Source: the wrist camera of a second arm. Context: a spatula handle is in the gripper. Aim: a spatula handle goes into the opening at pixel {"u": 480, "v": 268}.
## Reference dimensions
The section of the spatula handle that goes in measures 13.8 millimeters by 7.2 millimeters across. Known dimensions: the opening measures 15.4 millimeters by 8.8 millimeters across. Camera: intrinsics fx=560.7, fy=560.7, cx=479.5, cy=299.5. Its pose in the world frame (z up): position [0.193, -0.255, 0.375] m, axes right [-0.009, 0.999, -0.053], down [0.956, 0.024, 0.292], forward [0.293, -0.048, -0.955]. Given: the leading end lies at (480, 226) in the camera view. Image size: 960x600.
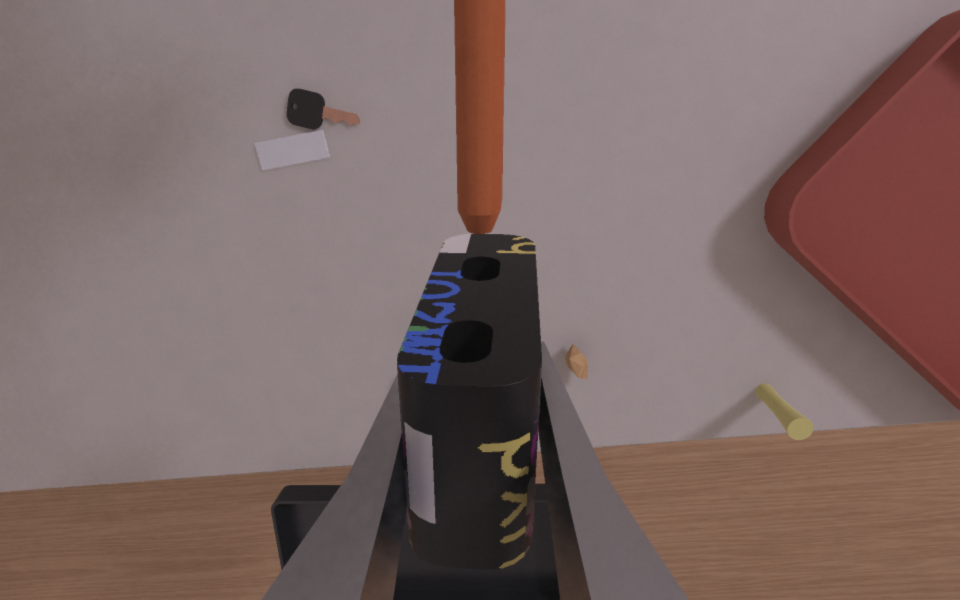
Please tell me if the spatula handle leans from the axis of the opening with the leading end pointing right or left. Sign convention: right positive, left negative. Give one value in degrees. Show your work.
Leading end at (480, 226)
30 mm back along its center line: (480, 36)
If it were straight, that would be at (481, 36)
The difference has a component of 0.3 px left
At about 6.58 px/mm, that's 0.3 / 6.58 = 0.0 mm
Its tail end leans asin(0.0 / 30) = 0° that way
=> 0
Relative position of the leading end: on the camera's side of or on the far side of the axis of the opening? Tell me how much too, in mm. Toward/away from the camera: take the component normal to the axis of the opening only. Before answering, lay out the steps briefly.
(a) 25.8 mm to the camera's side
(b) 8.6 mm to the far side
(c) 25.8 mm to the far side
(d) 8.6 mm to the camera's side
Leading end at (480, 226), opening at (480, 268)
Gap along the axis ≈ 17.7 mm
Pushed straight in, it lands at (480, 317)
Its miss has a component of 49.3 px towards the camera
Scale that way ≈ 1.91 px/mm
Offset = 49.3 / 1.91 = 25.8 mm
=> a
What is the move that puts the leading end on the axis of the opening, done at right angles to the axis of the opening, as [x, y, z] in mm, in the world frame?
[-3.3, -1.2, -25.5]
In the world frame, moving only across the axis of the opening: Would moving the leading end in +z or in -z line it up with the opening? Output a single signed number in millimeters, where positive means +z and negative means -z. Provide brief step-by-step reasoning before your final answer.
Move right ≈ 0.1 mm, along [-0.01, 1.00, -0.05]
Move away from the camera ≈ 25.8 mm, along [-0.13, -0.05, -0.99]
z: 0.1 × -0.05 + 25.8 × -0.99 = -25.5 mm
=> -25.5
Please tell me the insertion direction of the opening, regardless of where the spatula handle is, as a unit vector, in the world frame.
[0.99, 0.00, -0.13]
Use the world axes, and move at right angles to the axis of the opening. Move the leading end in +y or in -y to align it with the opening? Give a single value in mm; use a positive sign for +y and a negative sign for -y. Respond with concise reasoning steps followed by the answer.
Move right ≈ 0.1 mm, along [-0.01, 1.00, -0.05]
Move away from the camera ≈ 25.8 mm, along [-0.13, -0.05, -0.99]
y: 0.1 × 1.0 + 25.8 × -0.05 = -1.2 mm
=> -1.2
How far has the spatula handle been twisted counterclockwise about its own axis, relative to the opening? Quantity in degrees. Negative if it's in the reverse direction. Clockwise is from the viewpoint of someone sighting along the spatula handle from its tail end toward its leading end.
0
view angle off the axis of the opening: 69°
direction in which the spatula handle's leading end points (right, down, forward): [0.00, 0.91, 0.42]
